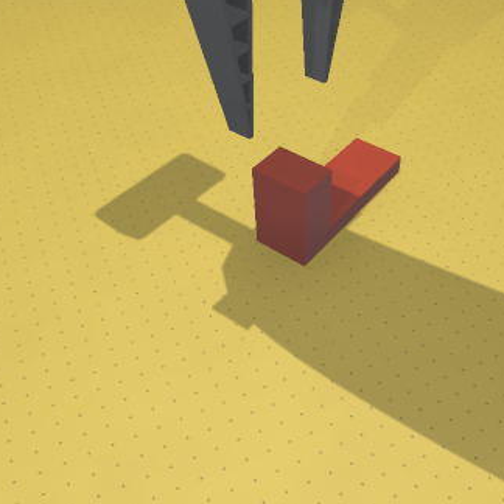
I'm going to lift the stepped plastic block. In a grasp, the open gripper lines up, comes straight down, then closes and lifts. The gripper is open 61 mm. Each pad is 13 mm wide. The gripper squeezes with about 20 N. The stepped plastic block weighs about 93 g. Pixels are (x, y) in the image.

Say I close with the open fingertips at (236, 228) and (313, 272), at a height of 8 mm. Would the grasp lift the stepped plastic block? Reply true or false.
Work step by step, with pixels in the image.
Way in: clear.
The fingers overlap it by 51 mm from their tips.
Width at the pads: 37 mm
Once gripped, the pads press on it head-on.
Weight: about 93 g
Center of mass: (316, 197), 38 mm horizontally from the middle of where it's gripped
The pads can hold that.
Answer: true
